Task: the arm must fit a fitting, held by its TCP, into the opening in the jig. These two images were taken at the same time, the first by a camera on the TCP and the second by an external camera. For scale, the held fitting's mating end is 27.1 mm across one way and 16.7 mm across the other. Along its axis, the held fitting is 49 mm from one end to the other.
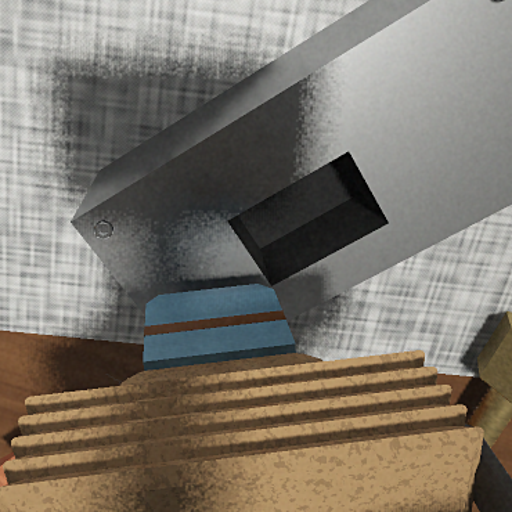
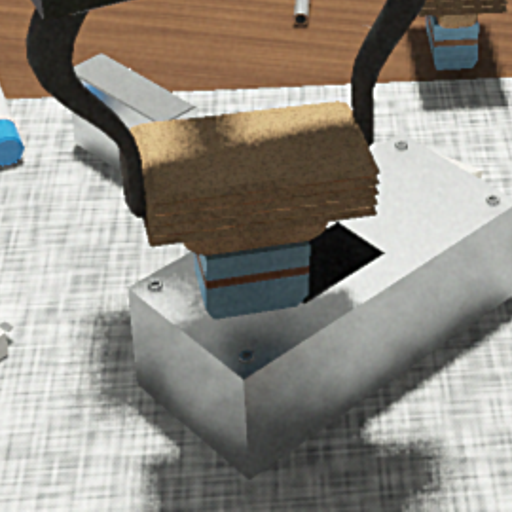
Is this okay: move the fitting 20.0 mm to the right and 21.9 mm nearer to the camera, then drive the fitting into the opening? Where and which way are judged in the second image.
No. That move goes the wrong way. Swing the fitting's tail end 3° to the left, pivoting on its leading end. Roll it 27° anticlockwise, as seen from its tail end. Shift the fitting 20.0 mm to the right and 21.9 mm further from the camera. Then guide it straight in.

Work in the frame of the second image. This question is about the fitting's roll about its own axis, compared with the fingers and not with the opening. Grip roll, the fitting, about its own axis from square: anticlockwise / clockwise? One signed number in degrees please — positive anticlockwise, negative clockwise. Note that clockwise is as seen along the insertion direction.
-11
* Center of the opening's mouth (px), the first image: (308, 222)
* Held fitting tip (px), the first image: (210, 315)
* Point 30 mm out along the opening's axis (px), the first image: (352, 300)
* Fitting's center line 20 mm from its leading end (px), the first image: (221, 383)
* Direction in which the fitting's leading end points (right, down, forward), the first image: [-0.06, -0.32, 0.94]
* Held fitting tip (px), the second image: (250, 296)
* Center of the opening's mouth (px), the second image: (321, 261)
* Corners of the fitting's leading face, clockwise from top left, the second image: (204, 286), (285, 274), (296, 306), (214, 319)
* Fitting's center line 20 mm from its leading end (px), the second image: (251, 237)
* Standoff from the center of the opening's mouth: 7.6 mm
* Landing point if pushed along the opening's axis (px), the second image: (251, 318)
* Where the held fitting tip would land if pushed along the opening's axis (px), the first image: (209, 295)

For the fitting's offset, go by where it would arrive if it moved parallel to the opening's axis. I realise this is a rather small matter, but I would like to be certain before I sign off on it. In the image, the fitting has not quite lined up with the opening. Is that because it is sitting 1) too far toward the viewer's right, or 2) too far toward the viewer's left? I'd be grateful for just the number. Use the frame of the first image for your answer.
2

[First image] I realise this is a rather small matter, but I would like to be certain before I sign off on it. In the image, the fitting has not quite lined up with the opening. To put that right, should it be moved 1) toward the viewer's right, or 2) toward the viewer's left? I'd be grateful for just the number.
1

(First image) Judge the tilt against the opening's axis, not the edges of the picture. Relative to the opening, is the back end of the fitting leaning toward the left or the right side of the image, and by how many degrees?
Toward the right side, 3 degrees

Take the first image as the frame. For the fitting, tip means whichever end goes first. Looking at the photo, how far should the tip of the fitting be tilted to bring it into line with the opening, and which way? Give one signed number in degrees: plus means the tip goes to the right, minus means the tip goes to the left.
3°
